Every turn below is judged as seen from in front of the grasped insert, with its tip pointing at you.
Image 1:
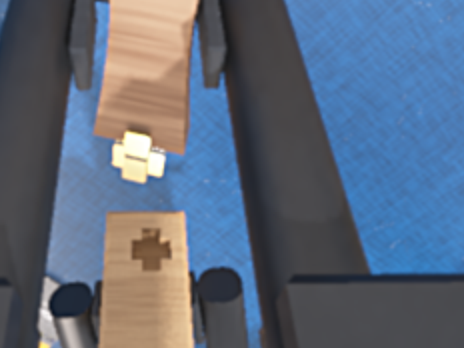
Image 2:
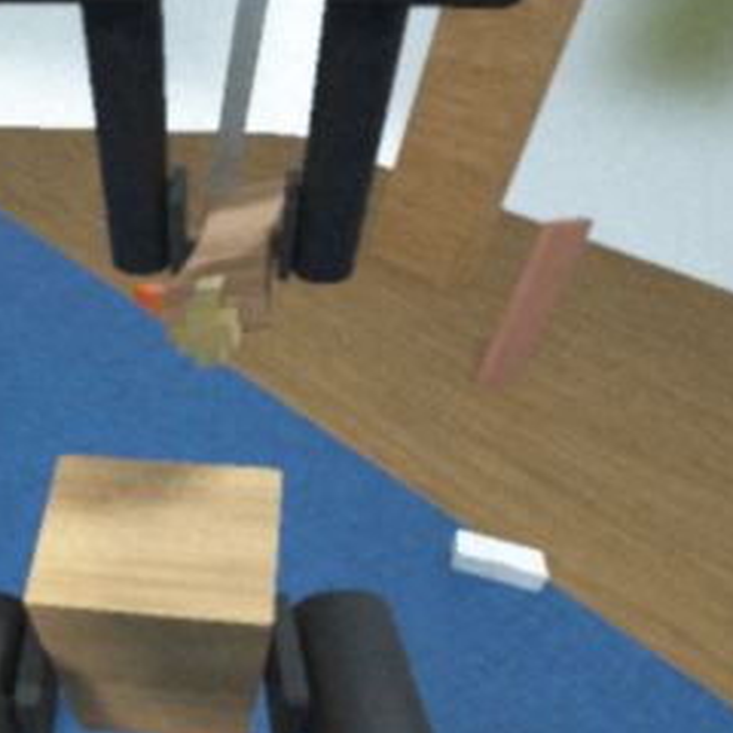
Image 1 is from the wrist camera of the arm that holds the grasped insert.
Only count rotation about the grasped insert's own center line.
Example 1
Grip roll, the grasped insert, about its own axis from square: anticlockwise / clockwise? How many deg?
anticlockwise, 13°
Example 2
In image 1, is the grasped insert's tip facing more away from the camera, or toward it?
away
